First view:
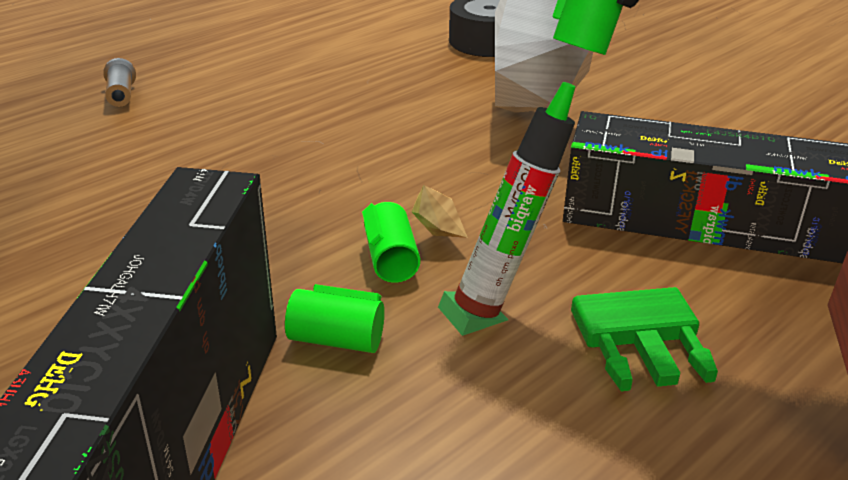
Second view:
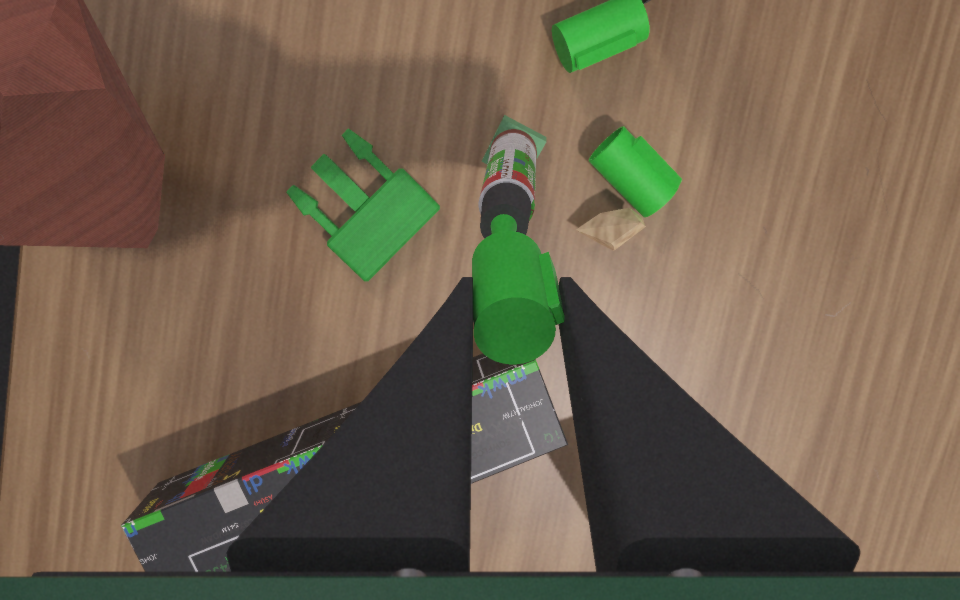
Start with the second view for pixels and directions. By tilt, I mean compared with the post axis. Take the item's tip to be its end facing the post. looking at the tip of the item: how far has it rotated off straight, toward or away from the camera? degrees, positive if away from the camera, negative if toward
-4.6°
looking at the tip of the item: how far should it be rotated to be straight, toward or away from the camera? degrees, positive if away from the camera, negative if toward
+4.6°
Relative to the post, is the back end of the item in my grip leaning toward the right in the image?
Yes
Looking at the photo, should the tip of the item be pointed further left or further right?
It should be pointed further right.
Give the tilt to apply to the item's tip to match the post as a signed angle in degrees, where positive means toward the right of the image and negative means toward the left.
+6.2°
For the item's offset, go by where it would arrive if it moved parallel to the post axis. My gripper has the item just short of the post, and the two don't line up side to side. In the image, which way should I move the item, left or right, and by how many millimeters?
Left, 1.9 mm
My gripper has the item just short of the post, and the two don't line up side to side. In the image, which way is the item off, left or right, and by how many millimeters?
Right, 1.9 mm
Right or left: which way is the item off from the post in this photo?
It's off to the right.
